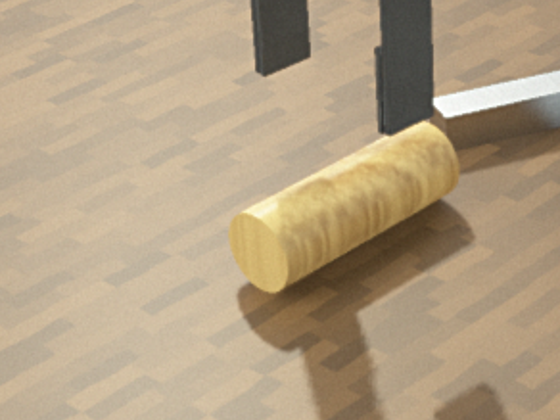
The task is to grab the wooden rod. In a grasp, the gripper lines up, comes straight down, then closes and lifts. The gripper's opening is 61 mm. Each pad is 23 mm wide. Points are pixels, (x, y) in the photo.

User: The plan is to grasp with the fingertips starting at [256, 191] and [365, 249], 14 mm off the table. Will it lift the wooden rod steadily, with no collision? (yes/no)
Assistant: yes
